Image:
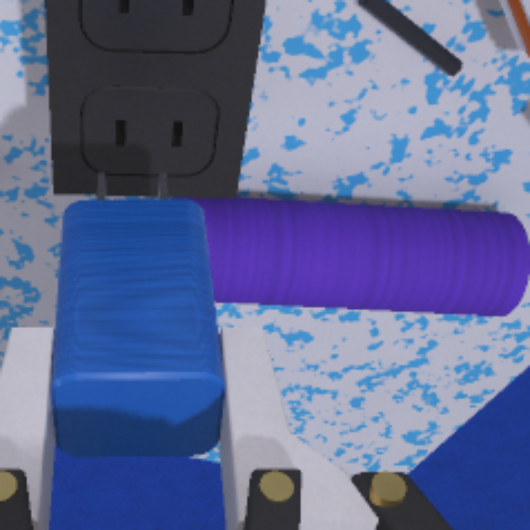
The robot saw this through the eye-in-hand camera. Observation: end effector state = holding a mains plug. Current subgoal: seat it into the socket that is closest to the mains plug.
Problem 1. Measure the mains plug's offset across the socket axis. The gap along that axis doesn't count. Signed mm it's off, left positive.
3.8 mm
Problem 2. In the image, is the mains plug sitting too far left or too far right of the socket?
Left
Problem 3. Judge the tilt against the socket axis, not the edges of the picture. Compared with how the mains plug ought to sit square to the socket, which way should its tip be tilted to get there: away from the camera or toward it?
Toward it
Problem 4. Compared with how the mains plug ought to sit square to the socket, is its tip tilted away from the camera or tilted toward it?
Away from the camera
